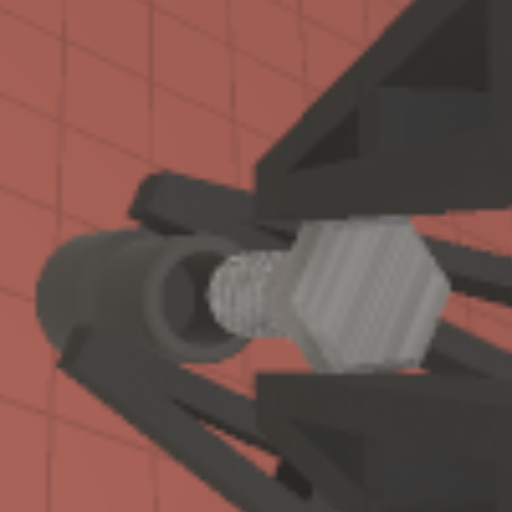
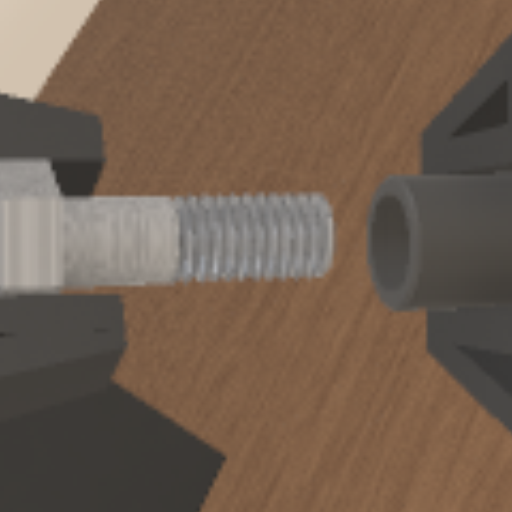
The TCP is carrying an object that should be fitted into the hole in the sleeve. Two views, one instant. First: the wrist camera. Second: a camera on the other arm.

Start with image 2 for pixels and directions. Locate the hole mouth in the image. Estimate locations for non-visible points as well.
[389, 243]
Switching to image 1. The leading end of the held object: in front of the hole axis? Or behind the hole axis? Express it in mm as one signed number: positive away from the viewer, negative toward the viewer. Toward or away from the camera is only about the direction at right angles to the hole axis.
1.4
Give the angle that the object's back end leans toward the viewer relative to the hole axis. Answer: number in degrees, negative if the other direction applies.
0
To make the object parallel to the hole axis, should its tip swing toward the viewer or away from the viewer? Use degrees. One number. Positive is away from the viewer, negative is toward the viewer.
0
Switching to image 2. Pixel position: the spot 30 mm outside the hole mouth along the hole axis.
[71, 253]
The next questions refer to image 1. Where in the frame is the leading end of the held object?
[245, 294]
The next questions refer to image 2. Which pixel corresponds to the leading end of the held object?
[321, 235]
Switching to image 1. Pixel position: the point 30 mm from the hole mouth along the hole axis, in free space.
[322, 299]
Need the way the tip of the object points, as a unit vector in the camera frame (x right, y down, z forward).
[-0.35, 0.10, 0.93]
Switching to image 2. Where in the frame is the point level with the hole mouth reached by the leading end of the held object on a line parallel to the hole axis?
[394, 232]
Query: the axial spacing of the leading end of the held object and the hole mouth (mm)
7.3
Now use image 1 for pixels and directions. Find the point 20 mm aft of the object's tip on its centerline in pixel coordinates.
[326, 294]
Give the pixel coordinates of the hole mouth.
[206, 298]
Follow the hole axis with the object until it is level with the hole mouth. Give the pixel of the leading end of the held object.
[219, 295]
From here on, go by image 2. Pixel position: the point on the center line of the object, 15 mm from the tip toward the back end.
[161, 239]
